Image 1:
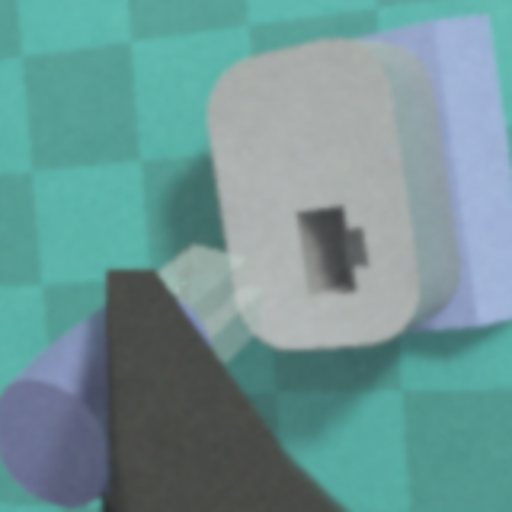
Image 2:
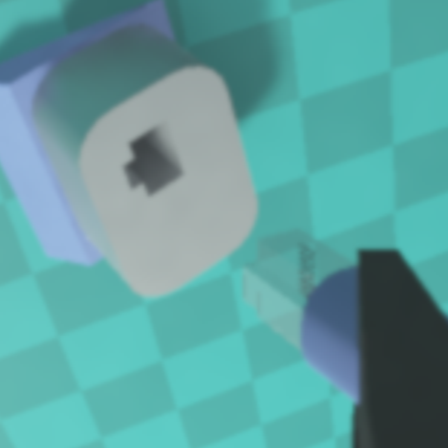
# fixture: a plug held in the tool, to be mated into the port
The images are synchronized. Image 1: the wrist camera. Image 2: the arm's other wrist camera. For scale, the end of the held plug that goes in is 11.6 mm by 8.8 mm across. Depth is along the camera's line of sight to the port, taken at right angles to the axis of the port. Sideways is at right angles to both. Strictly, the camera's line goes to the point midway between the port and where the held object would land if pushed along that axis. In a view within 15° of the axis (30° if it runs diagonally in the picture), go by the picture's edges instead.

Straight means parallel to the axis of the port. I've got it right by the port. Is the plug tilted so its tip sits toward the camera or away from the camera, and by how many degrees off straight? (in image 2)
Tip away from the camera, 13°

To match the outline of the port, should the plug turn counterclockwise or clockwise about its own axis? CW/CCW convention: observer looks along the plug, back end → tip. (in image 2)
counterclockwise

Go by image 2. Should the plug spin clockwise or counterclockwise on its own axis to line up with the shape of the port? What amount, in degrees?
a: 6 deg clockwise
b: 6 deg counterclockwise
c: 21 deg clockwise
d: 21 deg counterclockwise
d

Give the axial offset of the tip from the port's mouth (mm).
34

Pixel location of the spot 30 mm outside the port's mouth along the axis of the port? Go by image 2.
(267, 262)

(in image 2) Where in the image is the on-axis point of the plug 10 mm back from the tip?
(319, 301)

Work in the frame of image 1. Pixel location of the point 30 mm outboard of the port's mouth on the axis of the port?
(225, 280)

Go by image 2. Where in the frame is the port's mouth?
(157, 159)

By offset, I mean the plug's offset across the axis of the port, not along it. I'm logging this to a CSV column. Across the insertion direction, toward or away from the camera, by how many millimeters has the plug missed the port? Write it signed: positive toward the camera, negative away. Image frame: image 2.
2

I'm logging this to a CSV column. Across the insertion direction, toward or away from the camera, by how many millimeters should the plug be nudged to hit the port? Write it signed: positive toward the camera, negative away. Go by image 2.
-2

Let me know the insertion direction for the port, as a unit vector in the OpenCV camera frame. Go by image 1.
[0.59, -0.13, 0.80]

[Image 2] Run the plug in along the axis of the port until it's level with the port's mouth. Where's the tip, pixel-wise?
(151, 154)

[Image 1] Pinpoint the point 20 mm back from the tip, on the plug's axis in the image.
(134, 369)

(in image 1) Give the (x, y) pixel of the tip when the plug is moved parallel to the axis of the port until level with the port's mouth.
(332, 262)

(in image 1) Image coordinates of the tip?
(217, 296)

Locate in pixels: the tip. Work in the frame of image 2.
(277, 272)

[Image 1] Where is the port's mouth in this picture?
(326, 251)
